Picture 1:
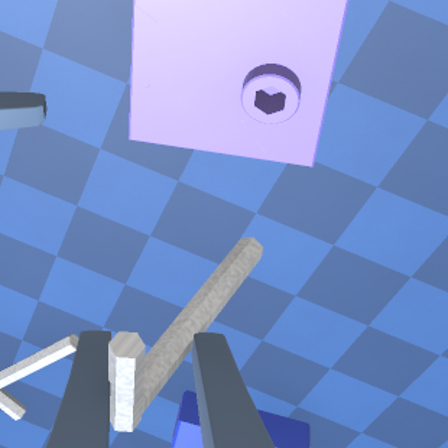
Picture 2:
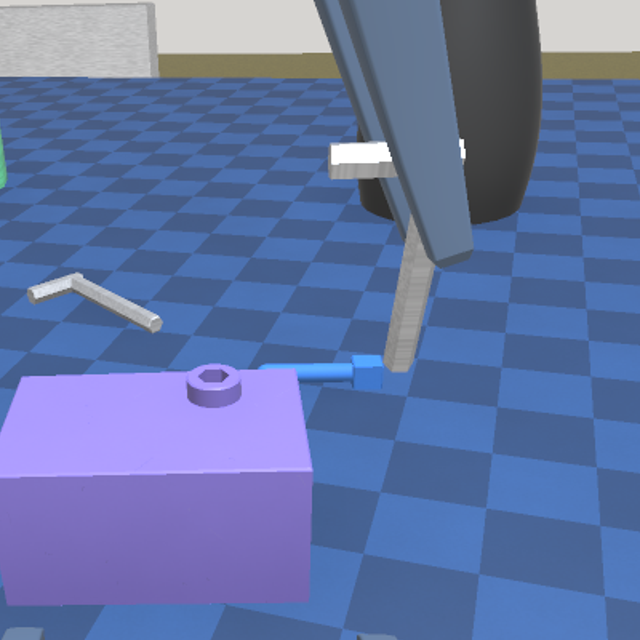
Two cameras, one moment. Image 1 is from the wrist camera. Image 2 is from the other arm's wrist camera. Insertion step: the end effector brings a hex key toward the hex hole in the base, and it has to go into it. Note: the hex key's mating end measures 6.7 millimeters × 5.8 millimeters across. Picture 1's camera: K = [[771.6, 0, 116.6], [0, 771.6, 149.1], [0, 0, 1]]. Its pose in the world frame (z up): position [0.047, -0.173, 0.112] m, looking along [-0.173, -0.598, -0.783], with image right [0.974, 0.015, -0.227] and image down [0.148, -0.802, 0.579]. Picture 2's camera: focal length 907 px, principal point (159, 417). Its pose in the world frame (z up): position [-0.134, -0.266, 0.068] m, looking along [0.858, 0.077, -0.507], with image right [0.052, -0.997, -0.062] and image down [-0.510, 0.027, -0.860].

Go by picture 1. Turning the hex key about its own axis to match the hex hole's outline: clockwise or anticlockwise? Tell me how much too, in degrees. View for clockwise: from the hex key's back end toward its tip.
0°

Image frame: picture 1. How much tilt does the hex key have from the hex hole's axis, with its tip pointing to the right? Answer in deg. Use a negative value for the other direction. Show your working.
Tip at (252, 246)
50 mm back along its center line: (139, 389)
If it were straight, that would be at (229, 422)
The difference has a component of 93.9 px to the left
At about 5.13 px/mm, that's 93.9 / 5.13 = 18.3 mm
Its back end leans asin(18.3 / 50) = 21° that way, so its tip points to the right
Final answer: 21

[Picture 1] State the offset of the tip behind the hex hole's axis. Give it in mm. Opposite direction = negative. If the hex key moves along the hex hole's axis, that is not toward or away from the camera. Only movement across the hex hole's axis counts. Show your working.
Picture 1: tip at (252, 246), hex hole at (270, 100)
Picture 2: tip at (397, 363), hex hole at (213, 375)
Let g be the gap along the axis, d the offset away from picture 1's camera, and s the offset to the right in picture 1
s ≈ 0.4 mm
In picture 1 it looks 35.6 mm out along the axis: 0.53 g + 0.85 d = 35.6
In picture 2 it looks 1.2 mm out along the axis: 0.88 g + 0.47 s = 1.2
Solving: g = 1.2 mm, d = 41.2 mm
Final answer: 41.2

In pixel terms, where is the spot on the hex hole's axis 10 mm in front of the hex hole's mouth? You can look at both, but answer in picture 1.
(266, 126)

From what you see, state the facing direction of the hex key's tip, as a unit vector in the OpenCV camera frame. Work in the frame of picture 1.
[0.57, -0.49, 0.66]

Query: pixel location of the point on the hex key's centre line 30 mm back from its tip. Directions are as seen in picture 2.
(418, 263)

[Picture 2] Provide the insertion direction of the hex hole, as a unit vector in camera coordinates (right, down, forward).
[0.06, 0.86, 0.51]

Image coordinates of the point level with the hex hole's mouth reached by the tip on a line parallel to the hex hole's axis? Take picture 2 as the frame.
(397, 367)

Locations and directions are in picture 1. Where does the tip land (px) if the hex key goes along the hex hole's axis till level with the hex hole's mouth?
(252, 243)
